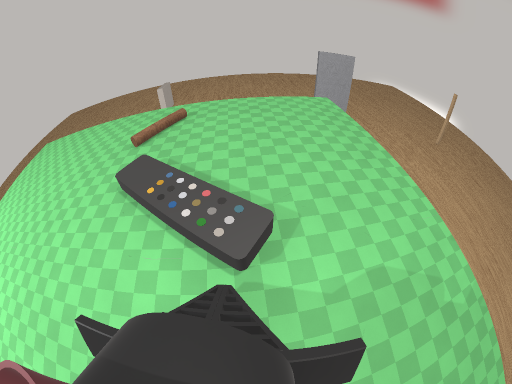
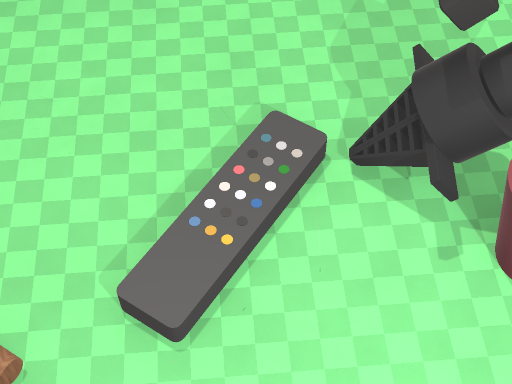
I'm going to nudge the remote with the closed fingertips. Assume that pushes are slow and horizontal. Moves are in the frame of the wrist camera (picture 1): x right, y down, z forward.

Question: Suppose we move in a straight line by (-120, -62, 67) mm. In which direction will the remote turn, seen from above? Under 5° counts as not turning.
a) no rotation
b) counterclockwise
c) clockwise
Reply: a

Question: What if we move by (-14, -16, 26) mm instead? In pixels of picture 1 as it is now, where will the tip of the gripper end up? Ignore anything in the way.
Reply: (210, 252)

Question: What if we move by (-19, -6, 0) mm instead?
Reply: (193, 280)
